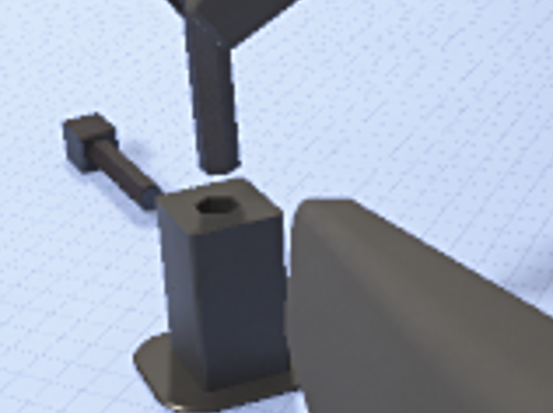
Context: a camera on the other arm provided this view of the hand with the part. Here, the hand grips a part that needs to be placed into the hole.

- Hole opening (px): [217, 204]
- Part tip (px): [220, 170]
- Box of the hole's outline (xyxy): [196, 196, 239, 213]
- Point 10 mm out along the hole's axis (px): [214, 166]
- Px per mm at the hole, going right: 4.2
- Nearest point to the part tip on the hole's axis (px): [215, 175]
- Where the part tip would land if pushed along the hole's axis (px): [222, 199]
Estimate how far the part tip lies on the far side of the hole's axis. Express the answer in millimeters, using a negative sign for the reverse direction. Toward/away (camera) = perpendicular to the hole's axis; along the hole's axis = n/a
3
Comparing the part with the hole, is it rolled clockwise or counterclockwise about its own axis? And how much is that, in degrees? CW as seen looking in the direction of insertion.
Unclear from this view: somewhere between 24° clockwise and 15° counterclockwise. I'd look again from closer, or from another side.
